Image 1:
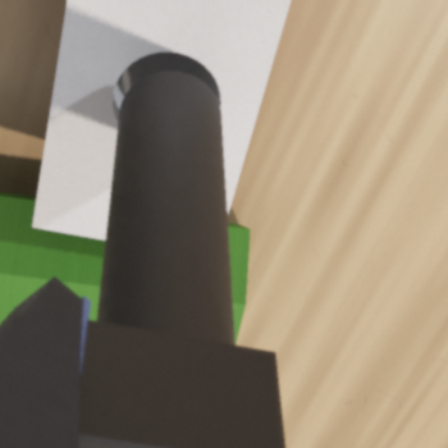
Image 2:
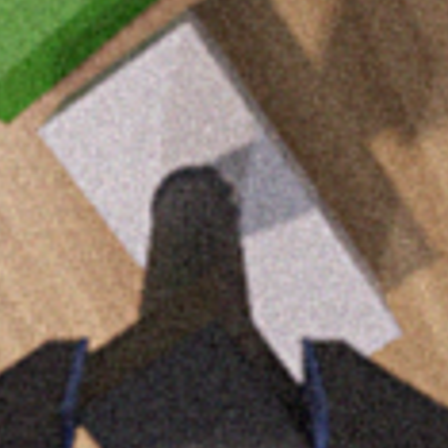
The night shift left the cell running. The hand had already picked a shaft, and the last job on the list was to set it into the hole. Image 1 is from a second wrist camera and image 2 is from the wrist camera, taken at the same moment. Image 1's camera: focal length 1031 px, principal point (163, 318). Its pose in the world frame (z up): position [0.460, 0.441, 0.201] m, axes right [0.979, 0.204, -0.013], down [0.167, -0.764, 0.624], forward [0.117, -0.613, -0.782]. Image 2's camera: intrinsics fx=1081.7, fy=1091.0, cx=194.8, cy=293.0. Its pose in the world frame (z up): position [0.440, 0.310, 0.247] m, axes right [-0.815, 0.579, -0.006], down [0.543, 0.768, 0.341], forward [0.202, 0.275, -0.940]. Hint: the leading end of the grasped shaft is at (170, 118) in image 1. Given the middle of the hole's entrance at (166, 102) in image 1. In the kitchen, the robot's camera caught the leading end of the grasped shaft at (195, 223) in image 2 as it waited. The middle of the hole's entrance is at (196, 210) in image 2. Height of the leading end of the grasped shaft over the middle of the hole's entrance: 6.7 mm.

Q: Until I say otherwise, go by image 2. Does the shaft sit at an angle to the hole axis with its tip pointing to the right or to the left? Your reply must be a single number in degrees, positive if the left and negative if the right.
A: 0
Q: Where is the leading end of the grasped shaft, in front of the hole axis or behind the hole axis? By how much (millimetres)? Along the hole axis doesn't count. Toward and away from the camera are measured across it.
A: behind, 0.7 mm
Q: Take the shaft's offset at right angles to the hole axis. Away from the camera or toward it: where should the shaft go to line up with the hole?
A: Toward it
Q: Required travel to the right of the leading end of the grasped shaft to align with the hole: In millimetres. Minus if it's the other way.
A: 0.2
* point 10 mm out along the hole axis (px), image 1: (166, 130)
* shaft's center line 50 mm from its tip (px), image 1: (165, 293)
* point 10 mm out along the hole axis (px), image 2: (196, 224)
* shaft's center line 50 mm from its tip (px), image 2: (195, 314)
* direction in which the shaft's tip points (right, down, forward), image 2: [0.00, -0.34, 0.94]
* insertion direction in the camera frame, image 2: [0.01, -0.34, 0.94]
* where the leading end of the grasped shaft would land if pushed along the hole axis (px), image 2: (195, 213)
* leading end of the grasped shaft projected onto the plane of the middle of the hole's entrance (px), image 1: (170, 101)
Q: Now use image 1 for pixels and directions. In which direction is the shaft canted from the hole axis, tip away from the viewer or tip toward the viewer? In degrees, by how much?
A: 0 degrees
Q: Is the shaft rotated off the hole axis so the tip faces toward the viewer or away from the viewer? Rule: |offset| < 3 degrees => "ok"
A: ok
